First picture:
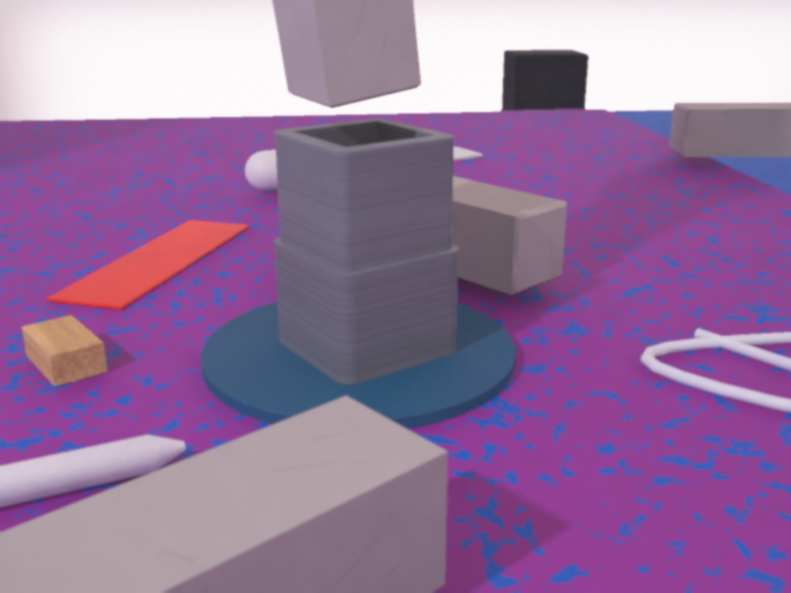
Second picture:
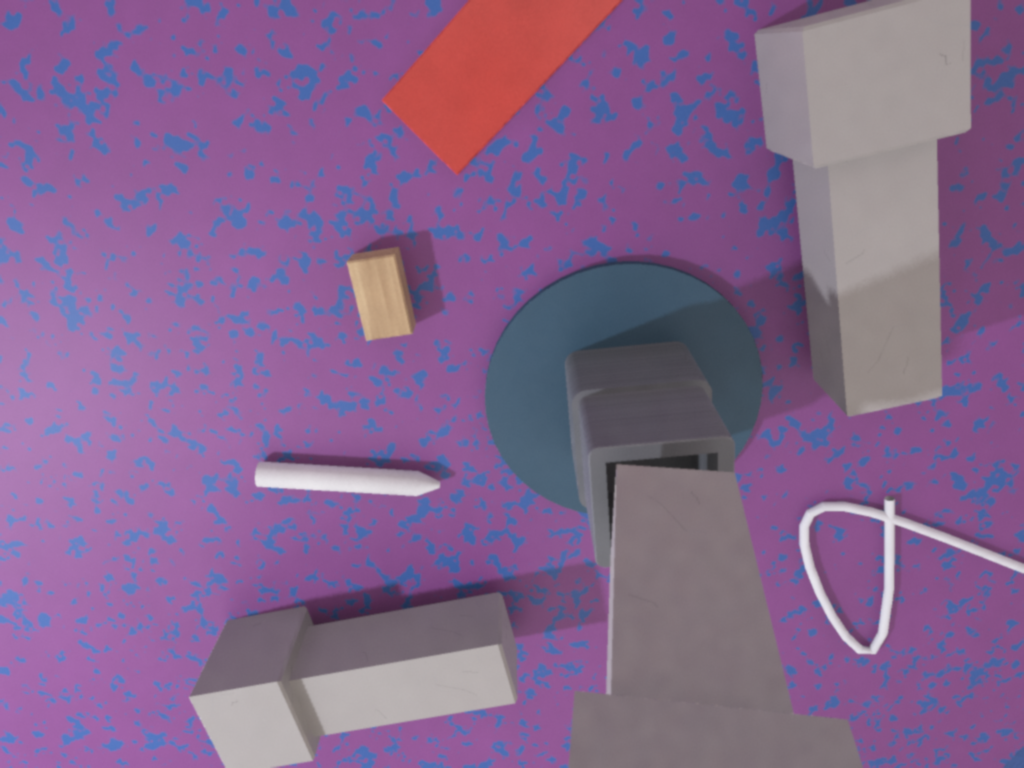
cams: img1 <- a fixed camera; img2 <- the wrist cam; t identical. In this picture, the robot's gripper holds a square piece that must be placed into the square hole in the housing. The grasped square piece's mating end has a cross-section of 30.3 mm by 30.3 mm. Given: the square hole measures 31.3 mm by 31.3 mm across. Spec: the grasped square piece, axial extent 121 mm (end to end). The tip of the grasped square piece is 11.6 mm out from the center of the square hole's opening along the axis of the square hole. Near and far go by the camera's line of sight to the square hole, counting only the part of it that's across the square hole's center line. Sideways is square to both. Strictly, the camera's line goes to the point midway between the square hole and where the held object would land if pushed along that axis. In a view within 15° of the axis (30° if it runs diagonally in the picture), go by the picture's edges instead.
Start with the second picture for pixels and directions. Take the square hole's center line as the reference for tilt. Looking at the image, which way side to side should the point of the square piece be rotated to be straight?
Left
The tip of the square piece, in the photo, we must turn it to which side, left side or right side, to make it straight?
left
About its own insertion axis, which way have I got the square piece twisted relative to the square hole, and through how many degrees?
Clockwise, through 5.8 degrees.
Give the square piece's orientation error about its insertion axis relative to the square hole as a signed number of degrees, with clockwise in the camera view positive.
5.8°
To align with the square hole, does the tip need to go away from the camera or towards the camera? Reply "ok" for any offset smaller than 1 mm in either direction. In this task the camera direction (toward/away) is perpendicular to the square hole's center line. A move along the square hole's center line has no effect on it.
away
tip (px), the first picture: [353, 92]
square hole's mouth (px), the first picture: [362, 133]
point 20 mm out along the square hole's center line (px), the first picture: [361, 64]
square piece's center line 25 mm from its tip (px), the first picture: [341, 5]
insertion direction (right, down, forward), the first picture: [0.00, 0.93, 0.36]
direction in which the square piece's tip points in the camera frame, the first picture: [0.12, 0.90, 0.43]
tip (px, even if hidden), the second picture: [669, 514]
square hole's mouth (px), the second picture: [662, 505]
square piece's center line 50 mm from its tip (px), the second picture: [681, 648]
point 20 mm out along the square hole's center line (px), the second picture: [676, 546]
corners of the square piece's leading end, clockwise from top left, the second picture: [620, 466], [728, 473], [717, 560], [615, 552]
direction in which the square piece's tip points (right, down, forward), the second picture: [0.14, -0.41, 0.90]
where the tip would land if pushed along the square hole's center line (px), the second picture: [662, 491]
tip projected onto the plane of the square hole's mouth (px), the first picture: [354, 131]
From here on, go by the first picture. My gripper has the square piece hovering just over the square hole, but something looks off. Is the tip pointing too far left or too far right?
Too far right.
